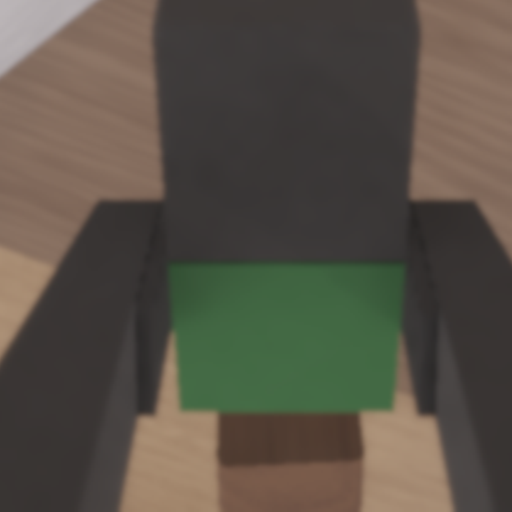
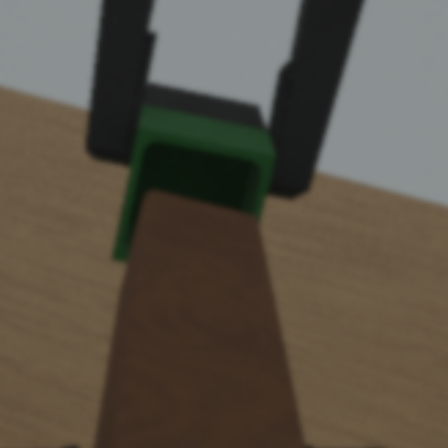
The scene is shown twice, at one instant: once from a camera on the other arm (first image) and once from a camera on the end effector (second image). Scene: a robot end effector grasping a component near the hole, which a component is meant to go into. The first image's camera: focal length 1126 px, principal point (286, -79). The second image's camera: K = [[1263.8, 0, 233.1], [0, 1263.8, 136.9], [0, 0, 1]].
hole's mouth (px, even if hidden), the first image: (286, 324)
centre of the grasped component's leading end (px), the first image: (287, 399)
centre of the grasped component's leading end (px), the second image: (189, 258)
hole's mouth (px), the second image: (192, 208)
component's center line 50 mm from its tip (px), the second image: (189, 404)
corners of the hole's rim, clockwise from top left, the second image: (145, 138), (264, 162), (238, 276), (121, 253)
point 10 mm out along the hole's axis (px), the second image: (192, 225)
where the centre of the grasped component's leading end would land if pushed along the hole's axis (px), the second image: (189, 227)
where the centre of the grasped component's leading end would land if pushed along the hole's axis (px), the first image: (287, 301)

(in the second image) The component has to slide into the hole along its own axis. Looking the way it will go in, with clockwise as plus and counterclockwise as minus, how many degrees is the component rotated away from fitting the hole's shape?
+3°

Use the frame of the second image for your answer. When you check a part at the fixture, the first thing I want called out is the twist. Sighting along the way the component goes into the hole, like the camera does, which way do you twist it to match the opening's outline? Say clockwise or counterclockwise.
counterclockwise

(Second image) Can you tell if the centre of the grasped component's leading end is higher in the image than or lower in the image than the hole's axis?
lower

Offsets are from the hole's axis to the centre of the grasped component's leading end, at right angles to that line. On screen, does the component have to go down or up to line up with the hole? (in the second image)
Up
